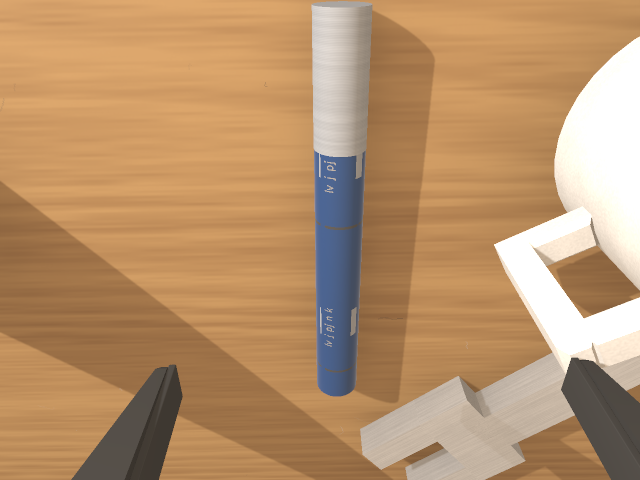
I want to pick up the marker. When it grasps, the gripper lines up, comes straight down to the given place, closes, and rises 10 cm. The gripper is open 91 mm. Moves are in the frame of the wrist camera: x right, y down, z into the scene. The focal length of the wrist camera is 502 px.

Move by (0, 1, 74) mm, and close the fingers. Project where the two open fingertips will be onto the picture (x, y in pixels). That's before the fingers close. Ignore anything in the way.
(232, 329) and (470, 325)

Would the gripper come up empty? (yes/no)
no

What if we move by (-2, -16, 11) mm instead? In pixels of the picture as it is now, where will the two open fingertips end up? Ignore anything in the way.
(184, 304) and (535, 298)

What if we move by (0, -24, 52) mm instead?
(222, 266) and (490, 262)

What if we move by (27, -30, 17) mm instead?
(297, 249) and (633, 243)
